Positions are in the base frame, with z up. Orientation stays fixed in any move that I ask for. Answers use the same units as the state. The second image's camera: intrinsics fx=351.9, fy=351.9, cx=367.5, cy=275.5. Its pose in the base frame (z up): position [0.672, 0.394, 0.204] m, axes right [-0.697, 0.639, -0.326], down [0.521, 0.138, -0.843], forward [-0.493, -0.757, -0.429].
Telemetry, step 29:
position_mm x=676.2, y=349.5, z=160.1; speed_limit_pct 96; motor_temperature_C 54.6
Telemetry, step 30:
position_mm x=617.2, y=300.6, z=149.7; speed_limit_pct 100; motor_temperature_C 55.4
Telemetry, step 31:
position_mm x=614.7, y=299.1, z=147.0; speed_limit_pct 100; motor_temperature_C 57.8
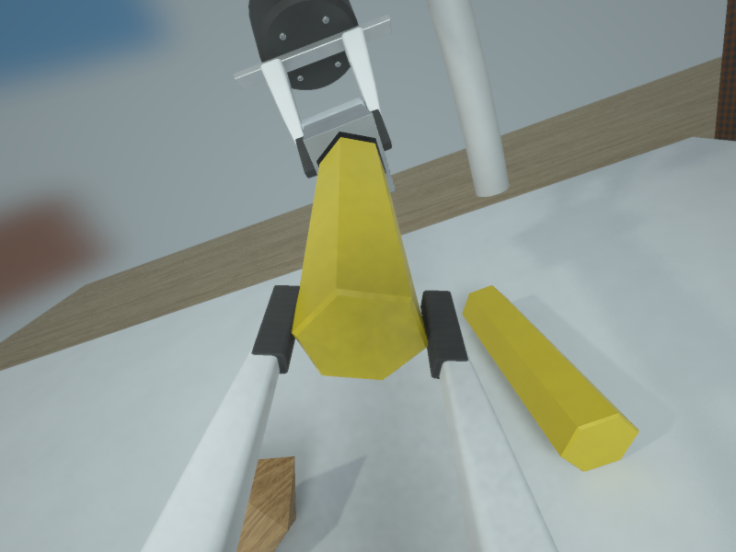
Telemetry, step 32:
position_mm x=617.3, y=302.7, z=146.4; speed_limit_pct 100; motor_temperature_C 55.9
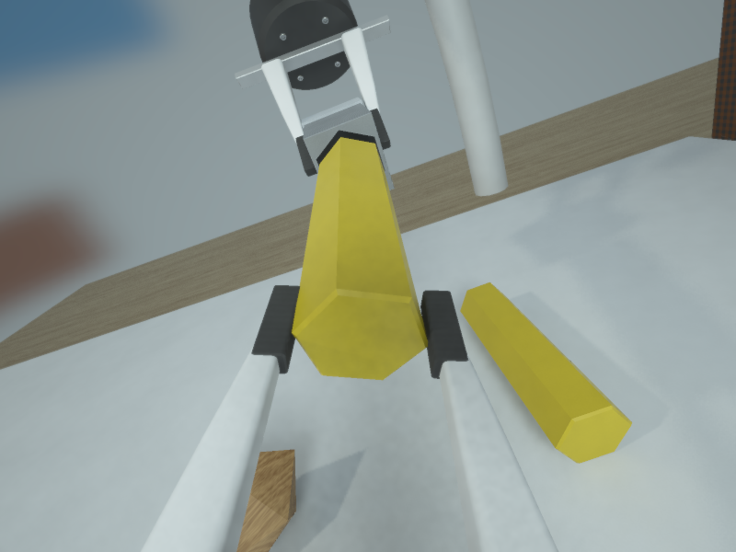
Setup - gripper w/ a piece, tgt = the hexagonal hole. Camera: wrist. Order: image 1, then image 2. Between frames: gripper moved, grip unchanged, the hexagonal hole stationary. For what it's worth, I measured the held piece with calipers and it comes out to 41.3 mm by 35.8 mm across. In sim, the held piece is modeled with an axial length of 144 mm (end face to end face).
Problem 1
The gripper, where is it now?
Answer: x=617.3, y=302.7, z=146.4
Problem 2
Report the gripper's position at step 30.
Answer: x=617.2, y=300.6, z=149.7
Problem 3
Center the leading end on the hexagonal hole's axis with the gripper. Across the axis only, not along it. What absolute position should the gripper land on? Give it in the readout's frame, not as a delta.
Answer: x=617.3, y=302.7, z=146.3
